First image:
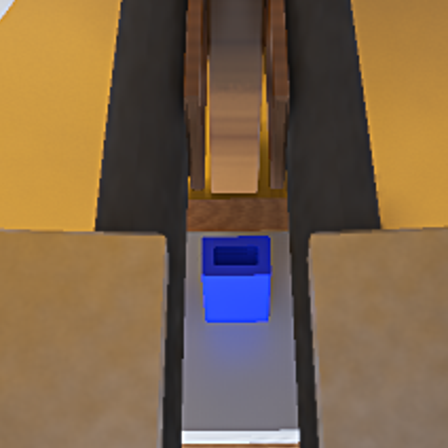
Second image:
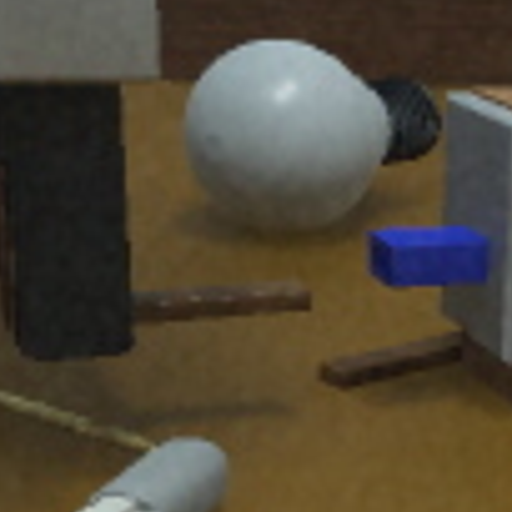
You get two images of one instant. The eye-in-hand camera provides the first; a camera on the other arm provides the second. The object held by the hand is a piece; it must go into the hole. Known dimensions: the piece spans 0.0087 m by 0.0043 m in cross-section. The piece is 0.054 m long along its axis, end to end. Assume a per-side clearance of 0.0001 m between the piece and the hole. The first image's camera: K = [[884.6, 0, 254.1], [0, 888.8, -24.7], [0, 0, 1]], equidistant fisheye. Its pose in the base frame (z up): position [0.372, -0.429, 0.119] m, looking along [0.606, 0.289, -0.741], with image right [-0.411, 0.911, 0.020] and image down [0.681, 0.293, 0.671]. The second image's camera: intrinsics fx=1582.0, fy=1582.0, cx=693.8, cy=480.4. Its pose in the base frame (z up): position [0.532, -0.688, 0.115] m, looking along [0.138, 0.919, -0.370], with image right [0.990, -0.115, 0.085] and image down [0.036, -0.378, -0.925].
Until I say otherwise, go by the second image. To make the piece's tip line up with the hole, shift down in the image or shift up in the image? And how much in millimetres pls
6.3 mm up

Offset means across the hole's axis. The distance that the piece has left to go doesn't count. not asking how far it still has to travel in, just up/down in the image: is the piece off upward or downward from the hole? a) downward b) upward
a

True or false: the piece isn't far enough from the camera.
False

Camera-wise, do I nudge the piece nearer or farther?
nearer

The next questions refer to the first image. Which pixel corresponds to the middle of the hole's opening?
[236, 255]

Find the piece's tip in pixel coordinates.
[234, 183]

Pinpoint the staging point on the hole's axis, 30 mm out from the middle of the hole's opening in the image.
[235, 167]

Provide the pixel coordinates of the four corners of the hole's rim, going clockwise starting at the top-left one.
[213, 245], [258, 245], [259, 265], [213, 265]

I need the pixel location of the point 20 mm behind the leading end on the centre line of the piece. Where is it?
[234, 114]

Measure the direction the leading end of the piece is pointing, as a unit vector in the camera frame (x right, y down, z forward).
[-0.02, 0.76, 0.65]

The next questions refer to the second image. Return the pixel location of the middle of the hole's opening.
[379, 259]

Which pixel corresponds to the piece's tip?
[304, 294]

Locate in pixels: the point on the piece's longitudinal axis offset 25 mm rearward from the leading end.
[175, 304]

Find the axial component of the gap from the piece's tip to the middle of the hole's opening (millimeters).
15.7

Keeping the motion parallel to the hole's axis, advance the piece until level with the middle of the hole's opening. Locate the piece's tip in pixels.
[379, 290]

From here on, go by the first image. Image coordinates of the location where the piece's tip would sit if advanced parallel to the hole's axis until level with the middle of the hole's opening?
[234, 227]

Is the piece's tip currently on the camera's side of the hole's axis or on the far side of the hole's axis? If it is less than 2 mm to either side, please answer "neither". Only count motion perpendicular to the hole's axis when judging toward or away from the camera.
far side

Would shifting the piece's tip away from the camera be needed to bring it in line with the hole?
no

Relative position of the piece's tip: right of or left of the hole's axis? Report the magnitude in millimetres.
0.2 mm left
